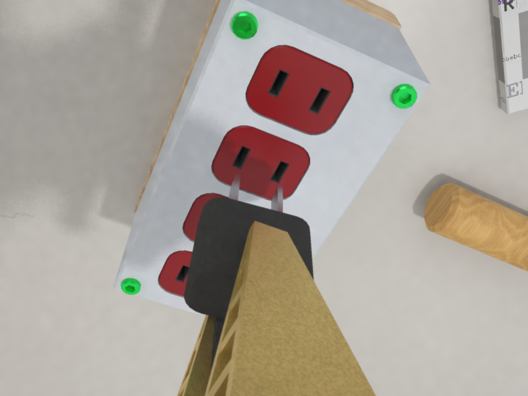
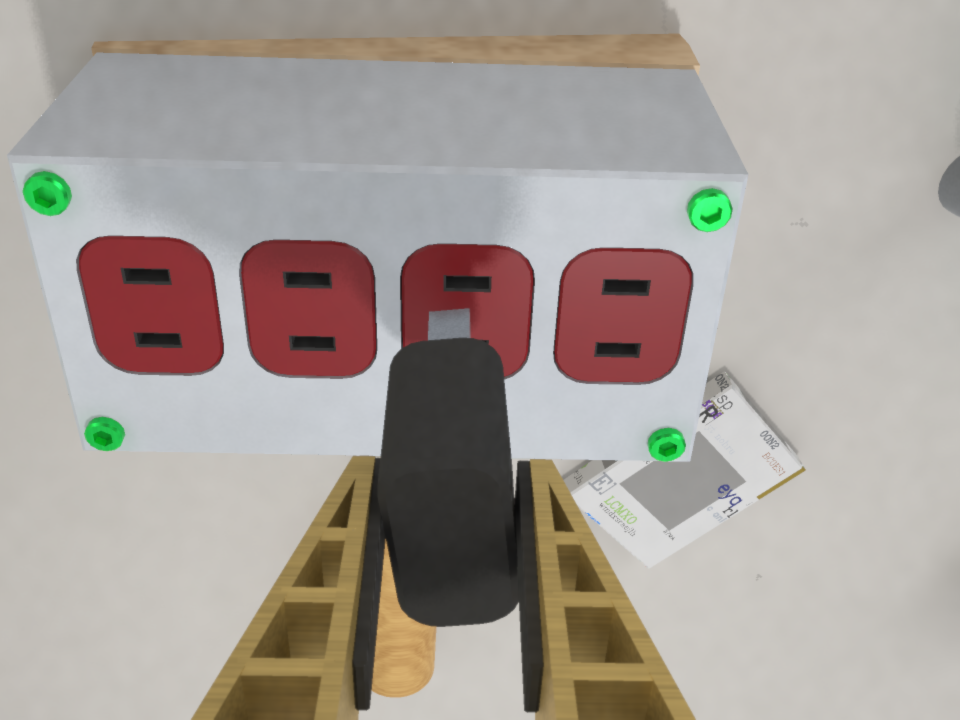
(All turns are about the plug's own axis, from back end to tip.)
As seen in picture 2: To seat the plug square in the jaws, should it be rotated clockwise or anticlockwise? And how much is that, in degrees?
Clockwise, 7 deg
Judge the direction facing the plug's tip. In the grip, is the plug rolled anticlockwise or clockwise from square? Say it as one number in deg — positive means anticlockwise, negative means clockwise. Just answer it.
-7
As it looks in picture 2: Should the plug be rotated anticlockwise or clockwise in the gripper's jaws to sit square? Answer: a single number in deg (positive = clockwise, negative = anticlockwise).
7
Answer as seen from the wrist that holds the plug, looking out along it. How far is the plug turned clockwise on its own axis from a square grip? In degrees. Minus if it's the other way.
-7
